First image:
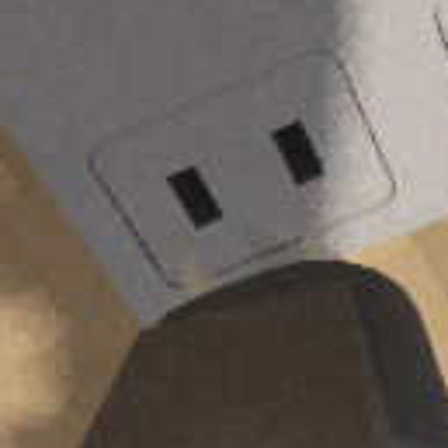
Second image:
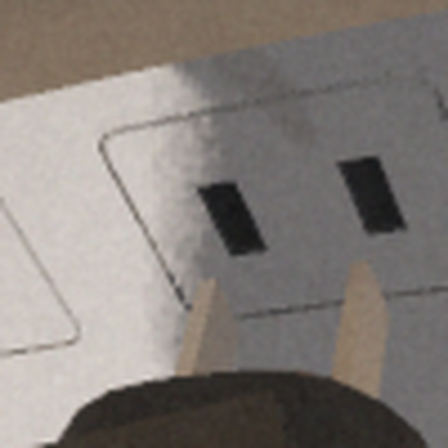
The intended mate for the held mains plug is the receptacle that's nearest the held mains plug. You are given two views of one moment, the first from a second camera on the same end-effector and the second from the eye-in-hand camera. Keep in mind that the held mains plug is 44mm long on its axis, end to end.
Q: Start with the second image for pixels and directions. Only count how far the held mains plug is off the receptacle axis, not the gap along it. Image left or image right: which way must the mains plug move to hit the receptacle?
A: Image left
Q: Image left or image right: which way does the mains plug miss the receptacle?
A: Image right
